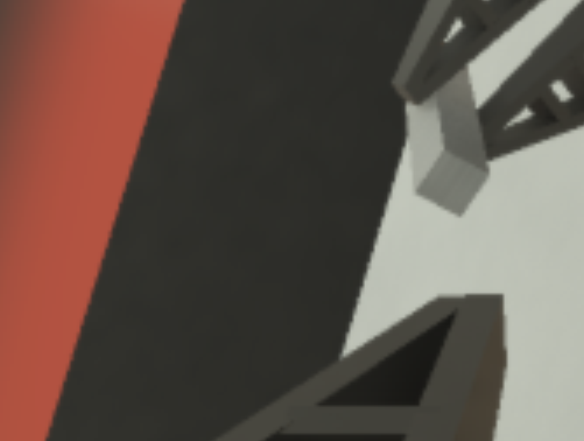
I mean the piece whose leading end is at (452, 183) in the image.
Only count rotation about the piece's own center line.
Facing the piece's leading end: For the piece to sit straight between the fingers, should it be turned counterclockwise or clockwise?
Clockwise
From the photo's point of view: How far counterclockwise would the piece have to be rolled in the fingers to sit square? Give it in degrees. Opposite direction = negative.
-22
